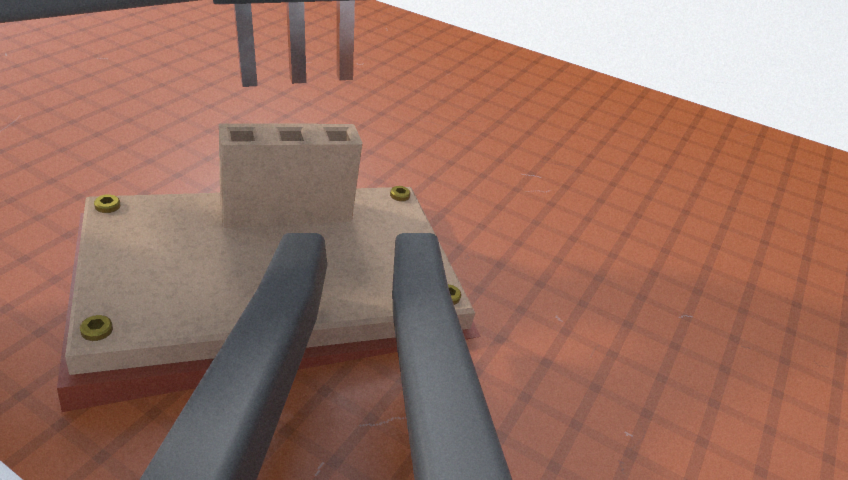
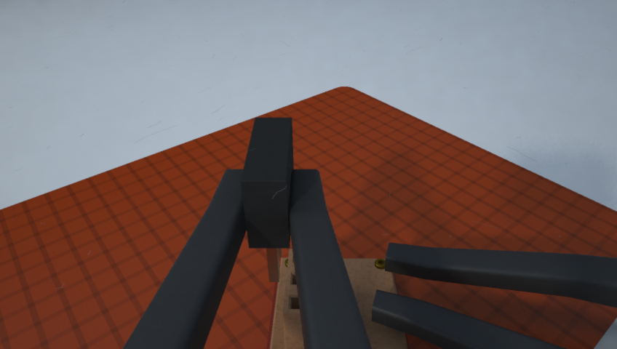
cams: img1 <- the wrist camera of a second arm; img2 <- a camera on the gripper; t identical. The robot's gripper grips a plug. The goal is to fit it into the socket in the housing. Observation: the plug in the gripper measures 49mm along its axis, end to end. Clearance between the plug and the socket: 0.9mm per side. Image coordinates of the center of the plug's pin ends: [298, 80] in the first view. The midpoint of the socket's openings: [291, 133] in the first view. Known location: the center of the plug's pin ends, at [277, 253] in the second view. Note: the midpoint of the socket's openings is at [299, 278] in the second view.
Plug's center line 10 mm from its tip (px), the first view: [296, 42]
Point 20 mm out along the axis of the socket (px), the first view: [296, 58]
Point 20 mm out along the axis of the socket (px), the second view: [298, 238]
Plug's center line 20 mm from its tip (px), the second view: [274, 214]
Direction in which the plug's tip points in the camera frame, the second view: [0.00, 0.81, 0.59]
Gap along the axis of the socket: 10.5 mm
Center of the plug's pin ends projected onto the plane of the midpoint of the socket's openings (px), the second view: [278, 273]
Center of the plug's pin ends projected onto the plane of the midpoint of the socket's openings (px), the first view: [295, 117]
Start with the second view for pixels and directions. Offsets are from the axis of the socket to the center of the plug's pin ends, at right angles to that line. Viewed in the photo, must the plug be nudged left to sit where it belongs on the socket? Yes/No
No
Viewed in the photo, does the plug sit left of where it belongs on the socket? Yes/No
Yes
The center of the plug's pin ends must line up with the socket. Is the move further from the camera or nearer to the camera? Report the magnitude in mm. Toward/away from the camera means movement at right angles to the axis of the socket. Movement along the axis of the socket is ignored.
Nearer, 3.2 mm
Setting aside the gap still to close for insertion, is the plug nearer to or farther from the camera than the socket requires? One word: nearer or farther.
farther
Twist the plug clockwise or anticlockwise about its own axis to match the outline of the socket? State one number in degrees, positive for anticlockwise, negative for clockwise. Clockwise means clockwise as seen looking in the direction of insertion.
-1
